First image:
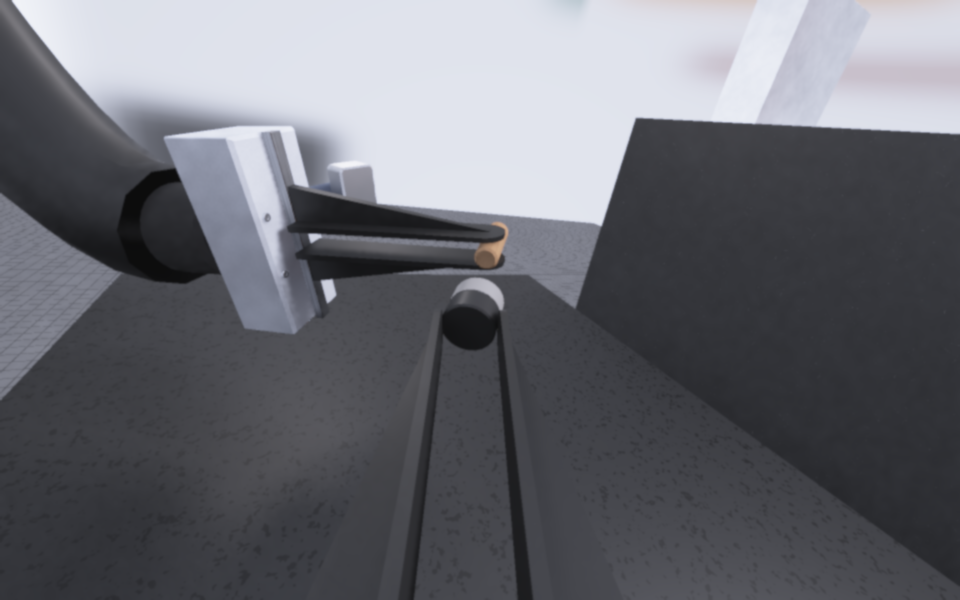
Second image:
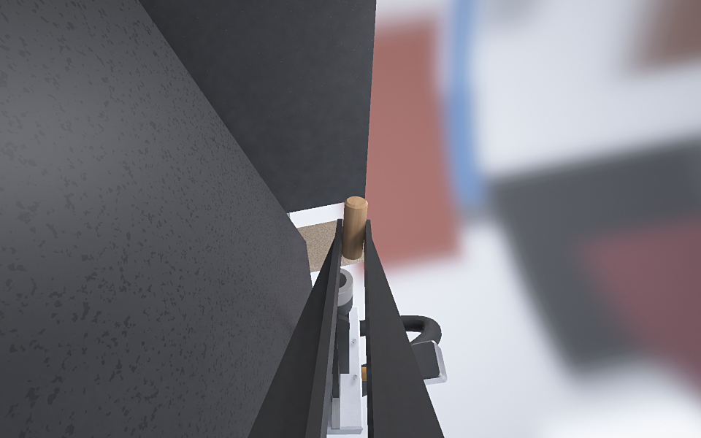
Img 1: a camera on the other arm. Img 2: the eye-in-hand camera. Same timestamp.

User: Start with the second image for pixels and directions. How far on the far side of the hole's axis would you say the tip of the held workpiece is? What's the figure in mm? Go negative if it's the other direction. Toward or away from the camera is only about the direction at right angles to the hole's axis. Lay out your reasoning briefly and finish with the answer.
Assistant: The second image: tip at (351, 254), hole at (335, 279)
The first image: tip at (485, 259), hole at (478, 299)
Let g be the gap along the axis, d the offset away from the second image's camera, and s the offset to the right in the second image
s ≈ 10.2 mm
In the second image it looks 14.6 mm out along the axis: 0.69 g + 0.72 d - 0.03 s = 14.6
In the first image it looks -4.4 mm across the axis (right is positive): 0.96 d - 0.29 s = -4.4
Solving: g = 23.2 mm, d = -1.5 mm
Answer: -1.5

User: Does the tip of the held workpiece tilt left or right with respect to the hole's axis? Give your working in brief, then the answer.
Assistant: Tip at (351, 254)
30 mm back along its center line: (355, 211)
If it were straight, that would be at (352, 212)
The difference has a component of 2.6 px right
At about 1.85 px/mm, that's 2.6 / 1.85 = 1.4 mm
Its back end leans asin(1.4 / 30) = 3° that way, so its tip points left
Answer: left

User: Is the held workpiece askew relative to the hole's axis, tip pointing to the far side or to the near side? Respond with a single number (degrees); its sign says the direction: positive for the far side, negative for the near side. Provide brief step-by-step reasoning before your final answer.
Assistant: If it were straight, the held workpiece would be seen about 49° from end-on
It's seen about 50° from end-on
Its back end leans 50 - 49 = 1° to the far side, so its tip points to the near side
Answer: -1
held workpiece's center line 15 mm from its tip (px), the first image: (491, 246)
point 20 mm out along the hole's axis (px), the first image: (486, 280)
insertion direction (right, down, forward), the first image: [-0.20, 0.50, -0.84]
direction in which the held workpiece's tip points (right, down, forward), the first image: [-0.21, 0.54, -0.81]
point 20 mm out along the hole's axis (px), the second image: (334, 256)
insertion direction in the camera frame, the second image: [-0.02, 0.84, 0.54]
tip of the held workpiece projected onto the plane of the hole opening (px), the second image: (350, 281)
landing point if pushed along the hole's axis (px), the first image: (476, 280)
